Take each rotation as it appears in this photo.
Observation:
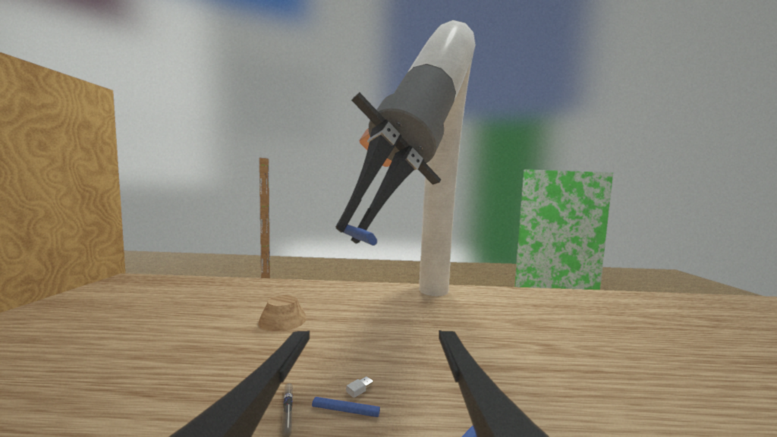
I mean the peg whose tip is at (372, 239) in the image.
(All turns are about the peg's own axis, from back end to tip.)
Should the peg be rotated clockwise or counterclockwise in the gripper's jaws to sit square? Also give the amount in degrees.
counterclockwise, 17°

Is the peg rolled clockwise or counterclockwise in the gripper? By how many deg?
clockwise, 17°
